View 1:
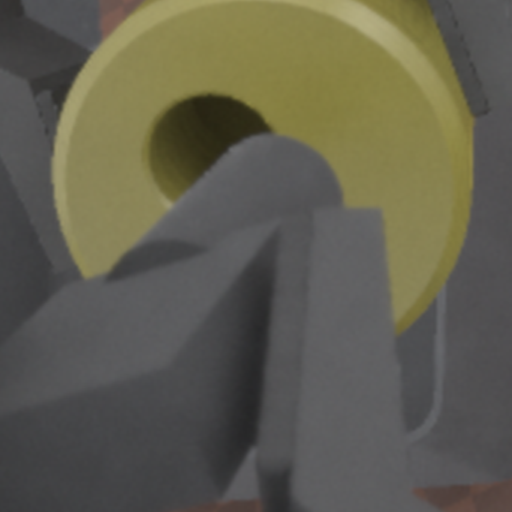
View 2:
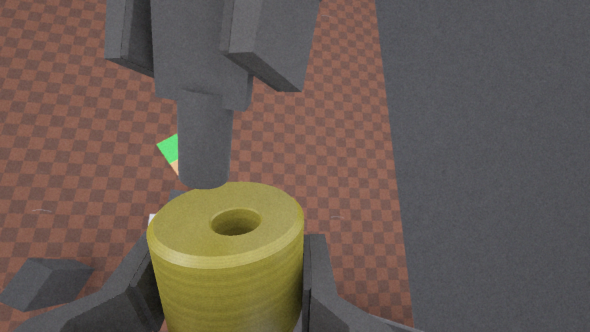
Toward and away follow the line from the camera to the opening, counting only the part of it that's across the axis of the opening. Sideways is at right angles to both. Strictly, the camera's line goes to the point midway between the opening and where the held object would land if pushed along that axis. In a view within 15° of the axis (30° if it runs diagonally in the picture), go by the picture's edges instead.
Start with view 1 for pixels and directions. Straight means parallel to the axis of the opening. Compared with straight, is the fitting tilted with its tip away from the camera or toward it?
It's tilted with its tip toward the camera.
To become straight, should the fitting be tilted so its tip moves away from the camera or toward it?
It should be tilted so its tip moves away from the camera.
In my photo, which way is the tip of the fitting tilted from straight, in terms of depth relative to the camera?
Toward the camera
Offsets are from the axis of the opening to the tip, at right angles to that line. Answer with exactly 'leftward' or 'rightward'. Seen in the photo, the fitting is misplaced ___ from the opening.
rightward
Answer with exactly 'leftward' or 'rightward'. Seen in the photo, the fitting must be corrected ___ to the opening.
leftward
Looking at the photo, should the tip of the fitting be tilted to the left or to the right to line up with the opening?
To the left.
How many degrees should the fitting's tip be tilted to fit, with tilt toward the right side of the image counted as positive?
-9°
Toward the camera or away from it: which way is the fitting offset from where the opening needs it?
Toward
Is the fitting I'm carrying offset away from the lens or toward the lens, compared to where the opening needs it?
It's offset toward the lens.
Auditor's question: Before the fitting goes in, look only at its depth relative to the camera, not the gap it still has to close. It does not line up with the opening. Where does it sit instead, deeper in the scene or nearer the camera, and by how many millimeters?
Nearer the camera, 4.3 mm
